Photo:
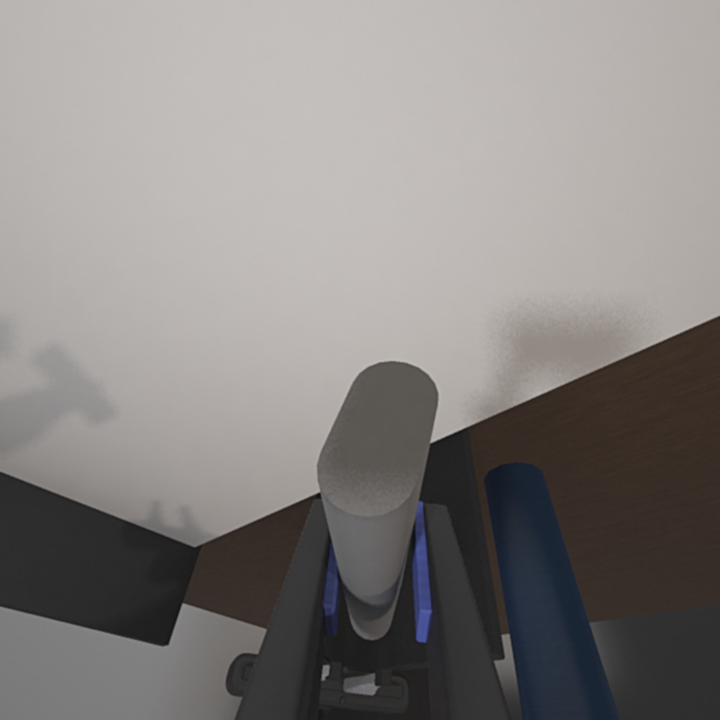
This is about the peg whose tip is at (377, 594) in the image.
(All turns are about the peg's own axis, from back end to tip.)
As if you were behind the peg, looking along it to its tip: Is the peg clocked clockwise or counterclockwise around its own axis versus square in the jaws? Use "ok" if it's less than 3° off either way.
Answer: clockwise
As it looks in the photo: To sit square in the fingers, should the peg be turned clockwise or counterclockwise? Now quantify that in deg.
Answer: 16.3° counterclockwise
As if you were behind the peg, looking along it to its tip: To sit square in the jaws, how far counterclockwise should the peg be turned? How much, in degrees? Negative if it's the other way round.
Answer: +16.3
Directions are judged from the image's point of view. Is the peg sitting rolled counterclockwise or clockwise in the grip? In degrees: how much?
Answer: 16.3° clockwise
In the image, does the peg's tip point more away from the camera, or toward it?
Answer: away
